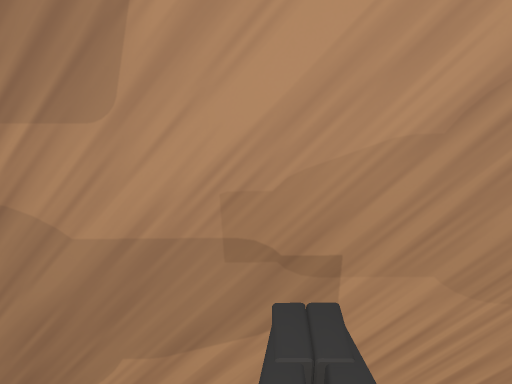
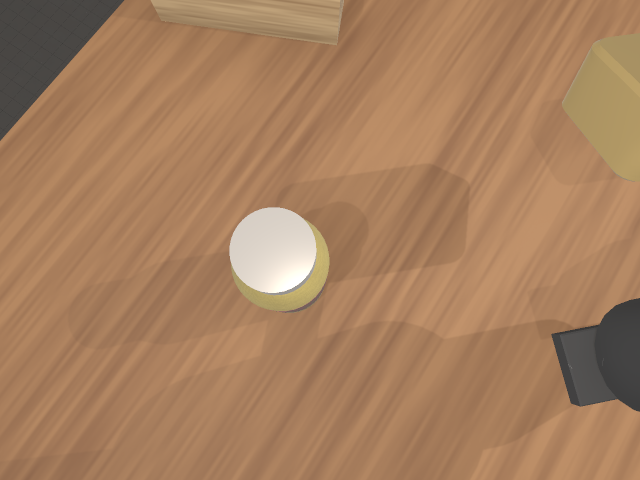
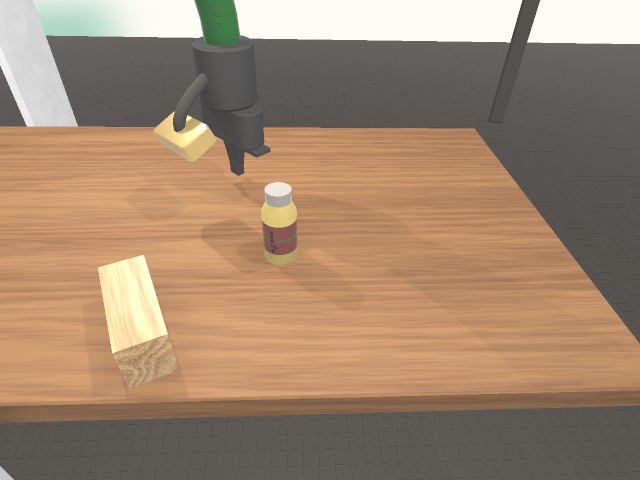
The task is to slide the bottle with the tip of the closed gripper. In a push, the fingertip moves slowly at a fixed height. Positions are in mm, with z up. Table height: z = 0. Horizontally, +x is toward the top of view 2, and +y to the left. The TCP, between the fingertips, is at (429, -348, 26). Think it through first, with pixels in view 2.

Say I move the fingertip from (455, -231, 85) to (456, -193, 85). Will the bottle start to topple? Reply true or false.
Center of mass: (284, 267)
Path: (388, 254) to (275, 253)
The push is 85 mm up, and the edge of the base is 19 mm past the center of mass.
Tipping takes table friction over about 0.2, and most tables have more.
Answer: true
